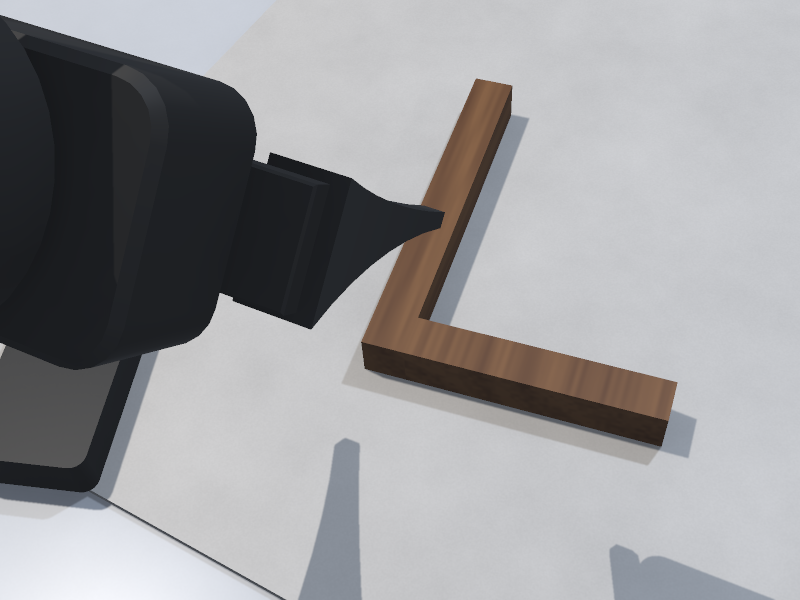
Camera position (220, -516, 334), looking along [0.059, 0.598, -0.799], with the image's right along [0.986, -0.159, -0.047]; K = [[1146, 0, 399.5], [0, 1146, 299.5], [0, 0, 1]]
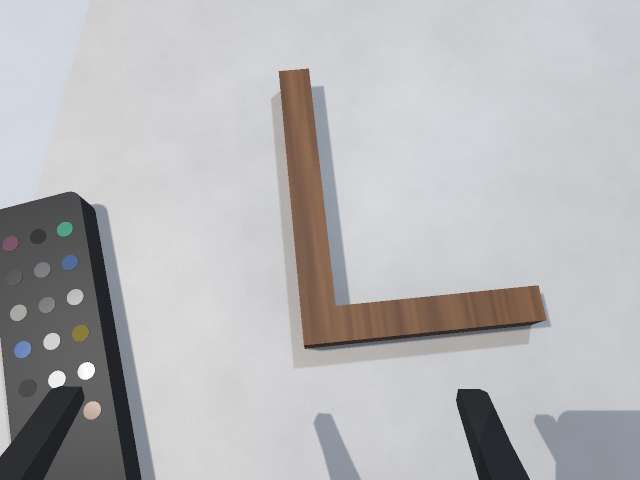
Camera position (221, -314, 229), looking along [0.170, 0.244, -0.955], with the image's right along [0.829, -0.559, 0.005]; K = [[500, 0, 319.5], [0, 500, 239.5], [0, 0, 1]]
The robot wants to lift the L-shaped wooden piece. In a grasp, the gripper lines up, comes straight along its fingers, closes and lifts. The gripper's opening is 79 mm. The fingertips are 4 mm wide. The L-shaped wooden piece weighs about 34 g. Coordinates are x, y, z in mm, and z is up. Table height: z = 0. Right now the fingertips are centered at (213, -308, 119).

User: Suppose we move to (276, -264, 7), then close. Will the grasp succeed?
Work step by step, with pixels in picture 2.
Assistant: Open fingertips: (270, 234) and (439, 235)
Their height above the table: 7 mm
Way in: clear.
The fingers overlap it by 15 mm from their tips.
Width at the pads: 15 mm
Once gripped, the pads press on it head-on.
Weight: about 34 g
Center of mass: (356, 244)
The pads can hold that.
Answer: Yes.

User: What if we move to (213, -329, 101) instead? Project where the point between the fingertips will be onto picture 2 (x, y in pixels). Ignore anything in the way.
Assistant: (325, 473)

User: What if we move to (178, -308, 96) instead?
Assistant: (155, 478)

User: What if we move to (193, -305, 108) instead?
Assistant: (190, 436)

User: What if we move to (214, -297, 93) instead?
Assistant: (259, 358)
